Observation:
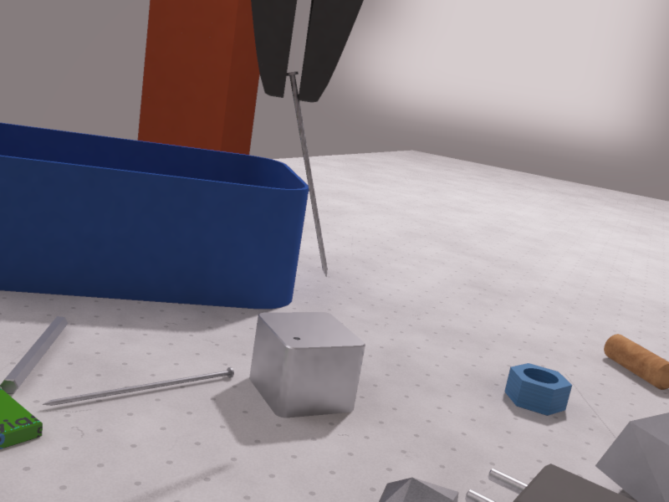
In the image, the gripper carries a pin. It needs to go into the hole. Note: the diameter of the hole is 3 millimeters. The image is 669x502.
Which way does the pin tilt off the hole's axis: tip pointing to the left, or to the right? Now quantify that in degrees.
Right, 18.3 degrees
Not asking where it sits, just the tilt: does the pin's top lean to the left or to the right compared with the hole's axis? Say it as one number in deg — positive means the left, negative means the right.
18.3
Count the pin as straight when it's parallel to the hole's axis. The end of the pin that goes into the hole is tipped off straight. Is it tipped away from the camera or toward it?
toward
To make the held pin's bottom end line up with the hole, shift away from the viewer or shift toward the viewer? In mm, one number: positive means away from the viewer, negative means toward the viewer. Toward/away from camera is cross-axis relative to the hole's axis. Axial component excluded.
-1.1
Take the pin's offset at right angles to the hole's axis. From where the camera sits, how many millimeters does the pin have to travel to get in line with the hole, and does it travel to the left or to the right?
8.0 mm, to the left
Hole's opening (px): (296, 338)
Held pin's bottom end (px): (326, 277)
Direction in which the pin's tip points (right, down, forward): [0.16, 0.97, 0.21]
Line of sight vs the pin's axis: 76.1 degrees
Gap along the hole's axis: 27.5 mm
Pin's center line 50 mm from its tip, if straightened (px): (346, 153)
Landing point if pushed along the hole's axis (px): (316, 340)
